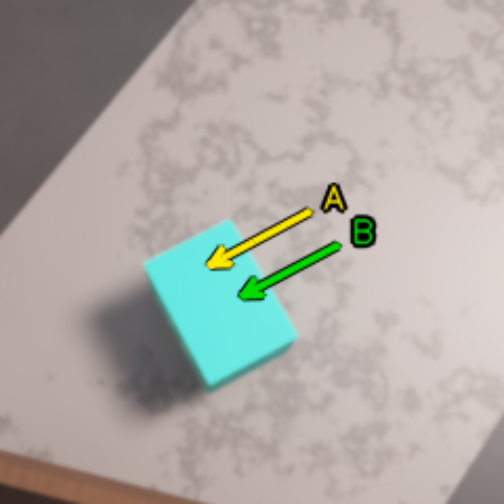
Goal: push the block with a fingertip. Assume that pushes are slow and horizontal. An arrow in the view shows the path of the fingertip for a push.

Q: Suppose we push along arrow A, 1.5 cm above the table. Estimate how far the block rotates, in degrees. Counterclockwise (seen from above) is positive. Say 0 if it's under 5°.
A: 33
